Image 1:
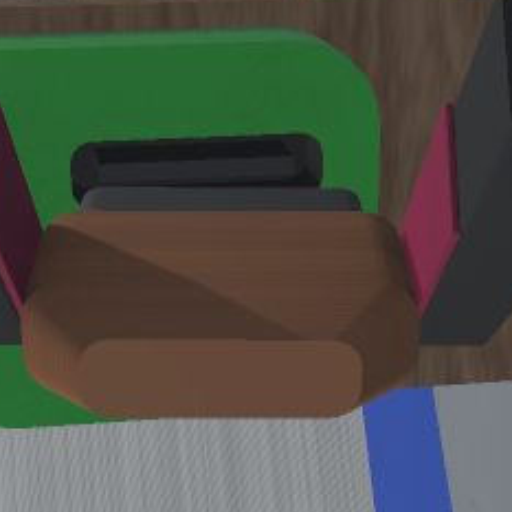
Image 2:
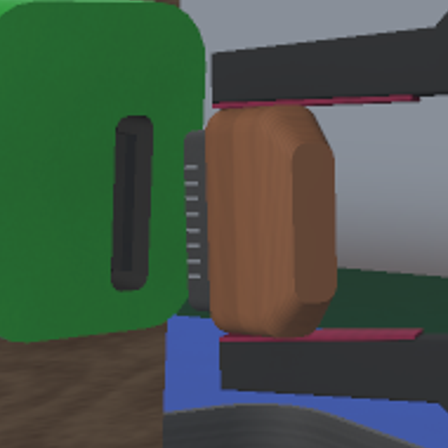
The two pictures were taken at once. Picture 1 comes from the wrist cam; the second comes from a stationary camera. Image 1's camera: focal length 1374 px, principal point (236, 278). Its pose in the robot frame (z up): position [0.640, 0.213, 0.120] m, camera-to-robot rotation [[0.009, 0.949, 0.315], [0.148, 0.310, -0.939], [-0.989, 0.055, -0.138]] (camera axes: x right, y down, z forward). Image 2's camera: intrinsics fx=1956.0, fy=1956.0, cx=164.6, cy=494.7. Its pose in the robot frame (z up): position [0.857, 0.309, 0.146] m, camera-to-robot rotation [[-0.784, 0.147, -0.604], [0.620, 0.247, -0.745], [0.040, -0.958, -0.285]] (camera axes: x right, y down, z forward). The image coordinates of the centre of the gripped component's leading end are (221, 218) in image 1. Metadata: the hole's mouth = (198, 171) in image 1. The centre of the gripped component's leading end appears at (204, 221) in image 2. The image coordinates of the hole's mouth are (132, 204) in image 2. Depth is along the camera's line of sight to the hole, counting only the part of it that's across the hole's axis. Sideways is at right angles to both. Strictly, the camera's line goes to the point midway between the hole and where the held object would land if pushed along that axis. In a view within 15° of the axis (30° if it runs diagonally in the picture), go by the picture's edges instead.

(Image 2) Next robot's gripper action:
Swing the gripped component's tail end 6° down in the image and 11° away from the camera, pivoting on its leading end. Then push it straight in.
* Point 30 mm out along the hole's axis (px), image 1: (241, 254)
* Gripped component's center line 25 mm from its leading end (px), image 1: (220, 354)
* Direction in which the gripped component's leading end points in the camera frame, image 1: [-0.01, -0.46, 0.89]
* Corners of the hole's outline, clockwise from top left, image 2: (115, 116), (154, 114), (147, 289), (110, 293)
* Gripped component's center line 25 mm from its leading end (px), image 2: (298, 222)
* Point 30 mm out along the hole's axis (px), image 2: (261, 233)
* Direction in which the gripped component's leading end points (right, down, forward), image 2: [-0.49, -0.13, 0.86]
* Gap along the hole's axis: 17.6 mm
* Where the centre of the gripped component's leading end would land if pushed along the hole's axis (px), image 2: (130, 204)
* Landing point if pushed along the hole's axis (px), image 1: (198, 173)
